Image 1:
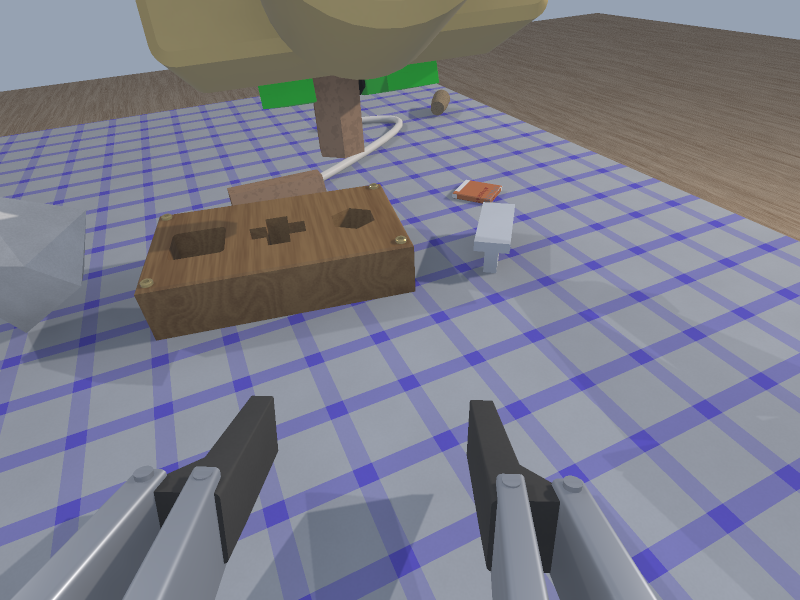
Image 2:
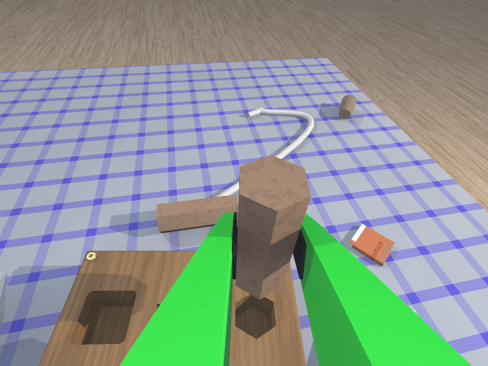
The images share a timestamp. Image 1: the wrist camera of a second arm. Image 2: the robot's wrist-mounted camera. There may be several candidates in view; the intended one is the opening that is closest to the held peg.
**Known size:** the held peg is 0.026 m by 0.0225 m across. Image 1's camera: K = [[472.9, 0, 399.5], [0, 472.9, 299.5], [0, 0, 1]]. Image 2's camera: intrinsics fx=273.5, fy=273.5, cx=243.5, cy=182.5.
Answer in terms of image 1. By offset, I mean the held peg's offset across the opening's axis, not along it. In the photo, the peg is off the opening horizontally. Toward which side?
The left side

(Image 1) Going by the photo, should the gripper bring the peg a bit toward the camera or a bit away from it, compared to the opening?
A bit toward the camera, 6.3 mm.

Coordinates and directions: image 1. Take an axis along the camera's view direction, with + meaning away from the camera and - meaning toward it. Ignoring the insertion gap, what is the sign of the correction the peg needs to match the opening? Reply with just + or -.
-

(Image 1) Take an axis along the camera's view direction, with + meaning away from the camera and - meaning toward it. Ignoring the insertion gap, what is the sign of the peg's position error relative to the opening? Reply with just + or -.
+
